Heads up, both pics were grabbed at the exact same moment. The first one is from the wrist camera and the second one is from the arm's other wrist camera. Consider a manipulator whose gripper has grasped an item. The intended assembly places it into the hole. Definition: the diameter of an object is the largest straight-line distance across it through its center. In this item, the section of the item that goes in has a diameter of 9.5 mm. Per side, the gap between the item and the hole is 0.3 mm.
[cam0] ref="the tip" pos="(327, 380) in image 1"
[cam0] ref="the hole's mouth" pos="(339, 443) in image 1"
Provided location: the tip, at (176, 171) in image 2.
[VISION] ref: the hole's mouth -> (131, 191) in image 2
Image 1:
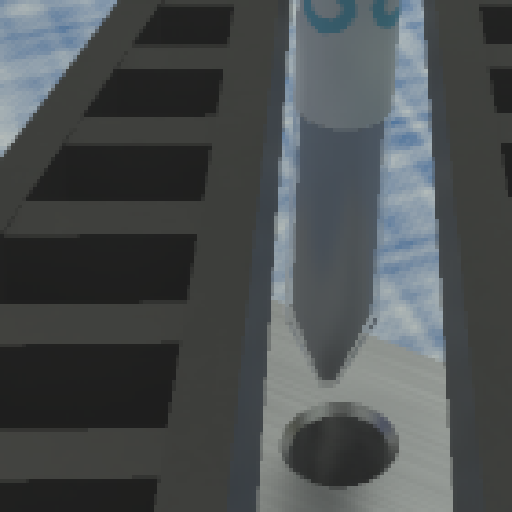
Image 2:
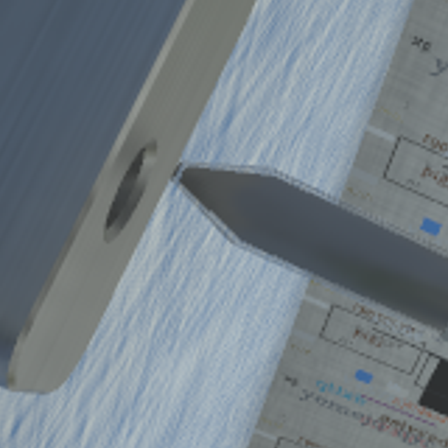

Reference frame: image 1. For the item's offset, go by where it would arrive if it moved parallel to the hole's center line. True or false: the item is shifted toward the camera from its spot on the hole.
False
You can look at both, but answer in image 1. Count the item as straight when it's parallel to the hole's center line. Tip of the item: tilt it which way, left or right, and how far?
2° to the right
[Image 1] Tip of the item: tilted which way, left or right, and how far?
2° to the left
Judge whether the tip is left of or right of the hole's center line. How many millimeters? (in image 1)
1 mm left
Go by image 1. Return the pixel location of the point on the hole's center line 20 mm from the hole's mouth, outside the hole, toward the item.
(344, 279)
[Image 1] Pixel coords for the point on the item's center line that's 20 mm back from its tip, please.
(336, 217)
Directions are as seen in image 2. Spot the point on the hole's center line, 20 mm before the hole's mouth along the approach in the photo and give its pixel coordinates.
(314, 269)
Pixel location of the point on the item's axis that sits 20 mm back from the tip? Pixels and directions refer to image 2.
(349, 250)
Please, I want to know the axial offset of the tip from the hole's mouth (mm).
2
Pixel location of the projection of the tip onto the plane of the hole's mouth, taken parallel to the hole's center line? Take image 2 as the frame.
(156, 162)
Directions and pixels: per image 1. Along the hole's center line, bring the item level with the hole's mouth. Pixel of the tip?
(327, 397)
